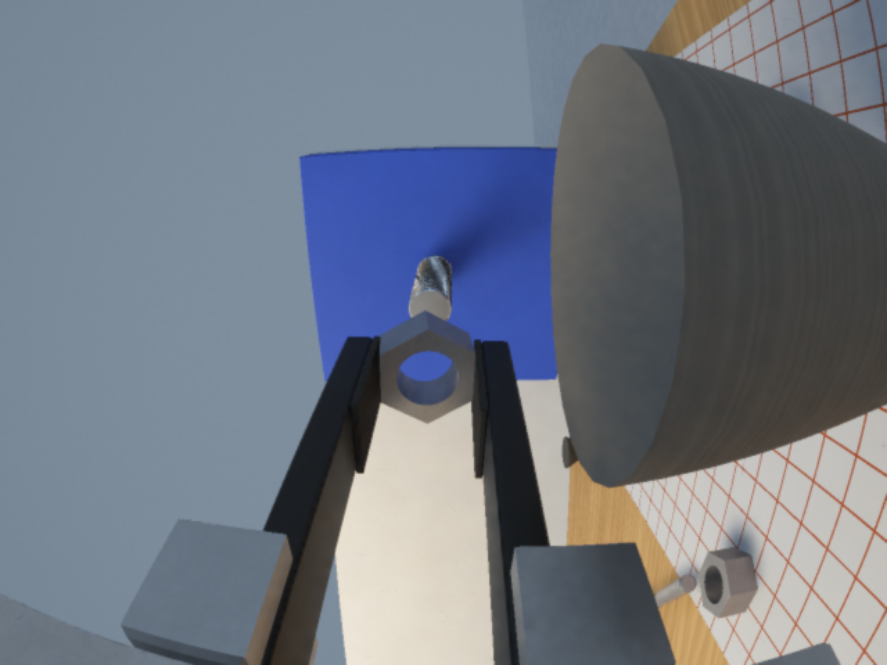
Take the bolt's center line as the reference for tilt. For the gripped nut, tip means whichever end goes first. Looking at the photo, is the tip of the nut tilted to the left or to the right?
To the left.
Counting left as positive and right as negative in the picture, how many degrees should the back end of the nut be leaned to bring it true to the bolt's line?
6°
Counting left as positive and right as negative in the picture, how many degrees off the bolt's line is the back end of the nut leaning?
-6°
